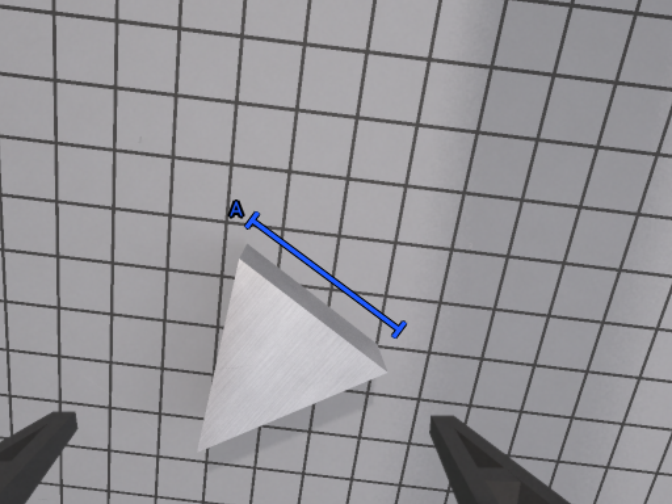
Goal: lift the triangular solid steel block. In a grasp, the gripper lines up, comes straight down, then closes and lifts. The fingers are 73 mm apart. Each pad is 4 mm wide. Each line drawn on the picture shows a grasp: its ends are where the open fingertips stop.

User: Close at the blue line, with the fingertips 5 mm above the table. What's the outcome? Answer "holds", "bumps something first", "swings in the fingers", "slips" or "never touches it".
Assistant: never touches it
